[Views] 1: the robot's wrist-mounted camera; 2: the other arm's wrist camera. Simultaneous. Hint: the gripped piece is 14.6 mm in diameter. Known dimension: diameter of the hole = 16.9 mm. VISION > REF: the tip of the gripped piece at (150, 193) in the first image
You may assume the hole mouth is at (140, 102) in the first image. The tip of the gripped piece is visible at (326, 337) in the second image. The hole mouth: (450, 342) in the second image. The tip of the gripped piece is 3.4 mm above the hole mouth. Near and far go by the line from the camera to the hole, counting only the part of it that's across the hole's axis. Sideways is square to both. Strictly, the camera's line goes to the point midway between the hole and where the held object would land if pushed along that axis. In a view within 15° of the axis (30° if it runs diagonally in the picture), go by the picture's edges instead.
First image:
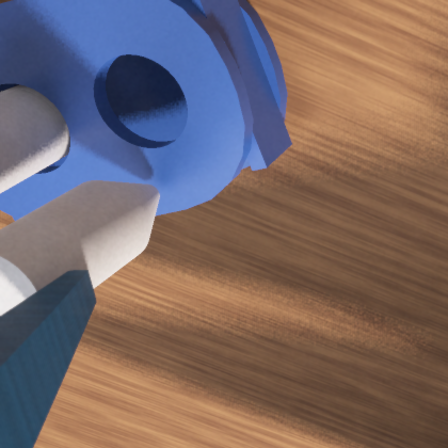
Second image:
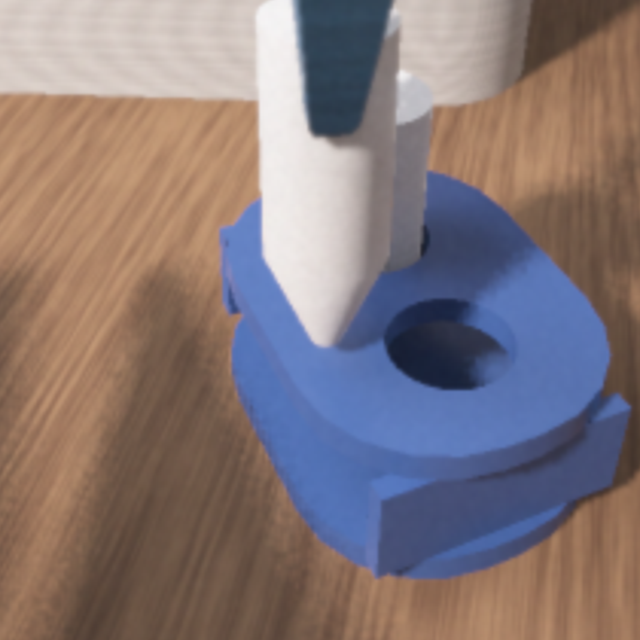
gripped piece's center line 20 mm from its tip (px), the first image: (84, 236)
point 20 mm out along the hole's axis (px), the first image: (79, 135)
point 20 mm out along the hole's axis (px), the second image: (464, 216)
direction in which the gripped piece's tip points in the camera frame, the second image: [-0.06, 0.84, 0.54]
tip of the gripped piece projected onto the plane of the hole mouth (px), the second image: (325, 357)
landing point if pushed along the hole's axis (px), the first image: (158, 187)
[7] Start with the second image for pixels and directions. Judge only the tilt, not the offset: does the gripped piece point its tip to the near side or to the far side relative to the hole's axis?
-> near side
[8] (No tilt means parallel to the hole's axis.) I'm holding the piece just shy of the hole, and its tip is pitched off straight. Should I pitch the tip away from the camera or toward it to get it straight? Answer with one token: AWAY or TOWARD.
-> AWAY
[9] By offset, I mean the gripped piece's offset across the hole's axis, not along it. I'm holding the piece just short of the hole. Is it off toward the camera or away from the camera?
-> It's off toward the camera.
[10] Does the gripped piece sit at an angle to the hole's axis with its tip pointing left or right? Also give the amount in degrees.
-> 0.9° right
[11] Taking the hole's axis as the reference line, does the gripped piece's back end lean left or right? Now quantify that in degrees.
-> 0.9° left
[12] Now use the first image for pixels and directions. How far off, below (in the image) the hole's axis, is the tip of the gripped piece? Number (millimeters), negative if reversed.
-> 14
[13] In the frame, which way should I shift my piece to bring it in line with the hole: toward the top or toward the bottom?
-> top
